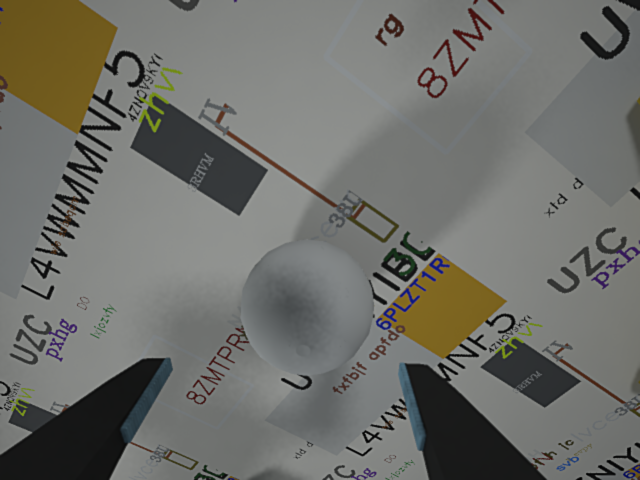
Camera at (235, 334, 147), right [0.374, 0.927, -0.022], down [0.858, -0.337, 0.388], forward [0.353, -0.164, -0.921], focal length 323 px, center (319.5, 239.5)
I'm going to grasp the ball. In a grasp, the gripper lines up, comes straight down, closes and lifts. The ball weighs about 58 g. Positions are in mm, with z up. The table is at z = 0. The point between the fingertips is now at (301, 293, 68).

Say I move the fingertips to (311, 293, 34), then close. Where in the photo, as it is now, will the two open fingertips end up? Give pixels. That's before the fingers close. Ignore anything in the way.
(219, 320) and (388, 323)

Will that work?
Yes

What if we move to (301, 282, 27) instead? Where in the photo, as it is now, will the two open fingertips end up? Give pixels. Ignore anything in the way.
(191, 301) and (354, 304)

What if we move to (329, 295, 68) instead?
(217, 419) and (425, 424)

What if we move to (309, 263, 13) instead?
(177, 309) and (320, 311)
